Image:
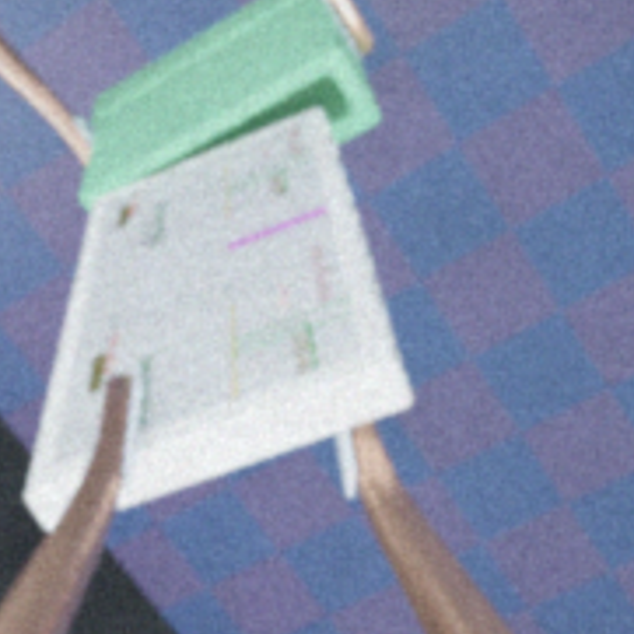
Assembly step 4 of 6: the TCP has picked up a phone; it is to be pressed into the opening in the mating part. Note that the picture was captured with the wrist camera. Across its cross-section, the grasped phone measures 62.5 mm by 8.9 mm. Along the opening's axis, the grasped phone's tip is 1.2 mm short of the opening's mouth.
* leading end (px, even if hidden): (211, 168)
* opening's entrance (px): (227, 158)
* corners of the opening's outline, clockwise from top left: (104, 201), (330, 72), (355, 113), (132, 237)
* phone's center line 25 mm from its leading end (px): (212, 210)
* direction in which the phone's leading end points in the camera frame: [-0.02, -0.48, 0.88]
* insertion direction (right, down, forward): [-0.02, -0.54, 0.84]
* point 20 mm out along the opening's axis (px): (228, 196)
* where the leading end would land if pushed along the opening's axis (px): (211, 166)
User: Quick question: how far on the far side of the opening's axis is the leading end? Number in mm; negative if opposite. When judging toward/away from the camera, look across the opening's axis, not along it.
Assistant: 2
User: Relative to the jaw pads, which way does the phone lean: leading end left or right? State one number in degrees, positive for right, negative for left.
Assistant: 0
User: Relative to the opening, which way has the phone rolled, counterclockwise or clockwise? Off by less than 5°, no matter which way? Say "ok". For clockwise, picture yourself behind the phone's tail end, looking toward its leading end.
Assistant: clockwise
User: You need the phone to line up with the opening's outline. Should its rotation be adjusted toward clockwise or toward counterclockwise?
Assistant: It should be adjusted toward counterclockwise.
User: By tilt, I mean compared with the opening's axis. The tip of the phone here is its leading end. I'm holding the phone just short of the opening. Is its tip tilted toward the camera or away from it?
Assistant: Away from the camera.
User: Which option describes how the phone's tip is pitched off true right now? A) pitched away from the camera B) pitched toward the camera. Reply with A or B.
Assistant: A
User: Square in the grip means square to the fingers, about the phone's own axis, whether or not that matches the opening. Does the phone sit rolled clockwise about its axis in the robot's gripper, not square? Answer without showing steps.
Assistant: no
